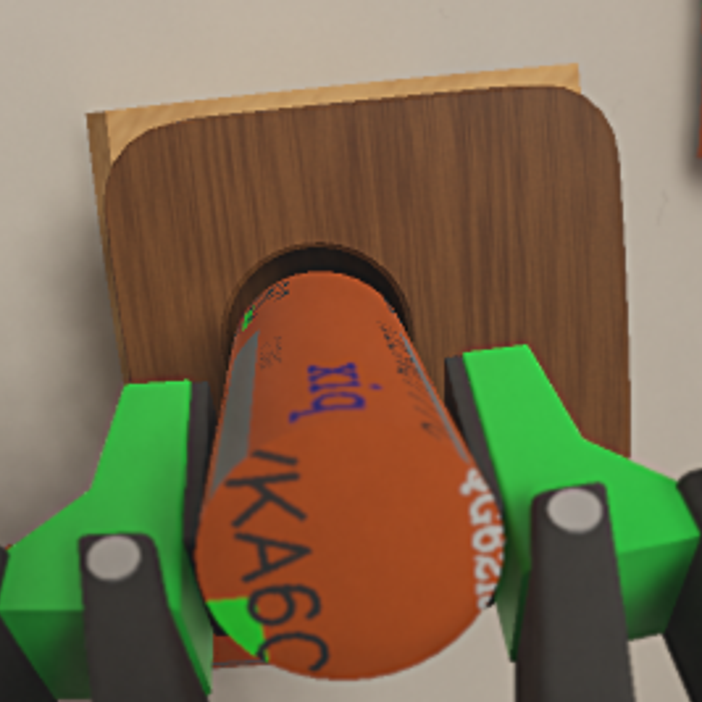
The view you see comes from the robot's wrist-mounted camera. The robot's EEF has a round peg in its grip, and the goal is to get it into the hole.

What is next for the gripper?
It's lined up and straight, so guide it straight in.

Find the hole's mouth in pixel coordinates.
[317, 337]

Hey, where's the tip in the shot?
[320, 357]

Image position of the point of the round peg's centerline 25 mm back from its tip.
[329, 418]

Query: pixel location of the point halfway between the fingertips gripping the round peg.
[332, 424]

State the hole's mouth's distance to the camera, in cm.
13.8 cm

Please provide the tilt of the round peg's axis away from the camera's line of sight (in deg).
16.9

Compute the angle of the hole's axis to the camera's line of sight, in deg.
15.6

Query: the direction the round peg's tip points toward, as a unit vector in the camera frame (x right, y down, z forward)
[-0.09, -0.08, 0.99]

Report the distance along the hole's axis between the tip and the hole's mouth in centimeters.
0.9 cm

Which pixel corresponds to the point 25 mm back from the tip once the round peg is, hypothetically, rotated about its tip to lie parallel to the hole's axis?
[329, 418]

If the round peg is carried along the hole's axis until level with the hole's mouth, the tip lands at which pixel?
[317, 339]

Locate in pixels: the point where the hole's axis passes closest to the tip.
[320, 355]
